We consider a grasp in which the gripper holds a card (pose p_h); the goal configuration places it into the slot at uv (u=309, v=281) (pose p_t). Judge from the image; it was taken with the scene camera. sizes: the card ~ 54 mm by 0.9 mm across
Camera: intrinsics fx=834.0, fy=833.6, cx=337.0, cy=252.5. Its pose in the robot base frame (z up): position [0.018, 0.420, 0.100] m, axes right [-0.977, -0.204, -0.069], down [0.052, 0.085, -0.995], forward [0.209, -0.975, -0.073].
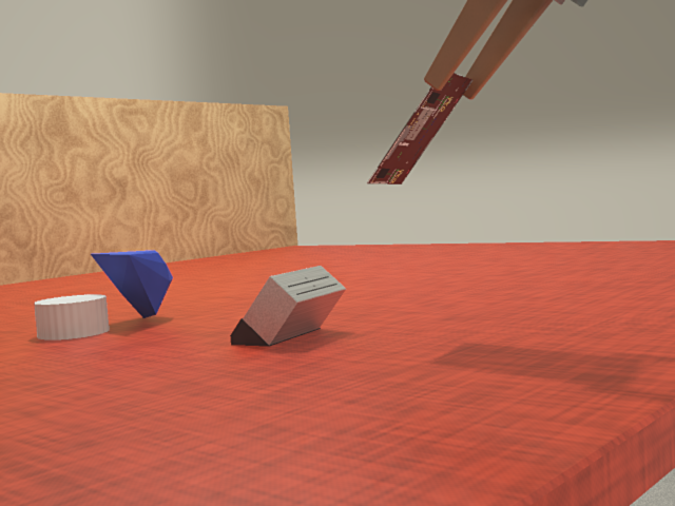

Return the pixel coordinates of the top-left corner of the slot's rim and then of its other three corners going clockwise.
(288, 285), (327, 276), (328, 277), (289, 287)
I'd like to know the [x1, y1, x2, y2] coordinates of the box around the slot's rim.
[288, 276, 328, 287]
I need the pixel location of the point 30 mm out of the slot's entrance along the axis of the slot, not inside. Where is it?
(331, 248)
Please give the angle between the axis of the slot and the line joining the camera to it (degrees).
65
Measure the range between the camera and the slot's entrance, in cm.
58.1 cm
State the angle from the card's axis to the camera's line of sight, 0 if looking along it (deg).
76
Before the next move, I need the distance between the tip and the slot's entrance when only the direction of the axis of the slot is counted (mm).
86
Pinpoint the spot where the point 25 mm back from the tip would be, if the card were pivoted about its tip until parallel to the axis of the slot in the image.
(405, 153)
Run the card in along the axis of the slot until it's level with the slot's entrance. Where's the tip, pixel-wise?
(319, 280)
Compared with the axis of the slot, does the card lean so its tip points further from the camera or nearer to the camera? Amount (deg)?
2° nearer
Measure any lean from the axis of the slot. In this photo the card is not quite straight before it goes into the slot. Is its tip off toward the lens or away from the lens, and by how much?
Toward the lens, 2°
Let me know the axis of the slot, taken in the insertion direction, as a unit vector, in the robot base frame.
[0.62, -0.20, -0.76]
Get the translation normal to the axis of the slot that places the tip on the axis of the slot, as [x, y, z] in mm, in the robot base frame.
[4.9, 11.0, 1.2]
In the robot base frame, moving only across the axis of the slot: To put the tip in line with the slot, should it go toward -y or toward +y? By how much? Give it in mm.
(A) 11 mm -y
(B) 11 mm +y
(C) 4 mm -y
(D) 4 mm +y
B
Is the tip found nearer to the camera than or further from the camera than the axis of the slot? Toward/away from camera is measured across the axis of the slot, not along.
Further
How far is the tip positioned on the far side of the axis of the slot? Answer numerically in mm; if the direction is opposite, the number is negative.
11
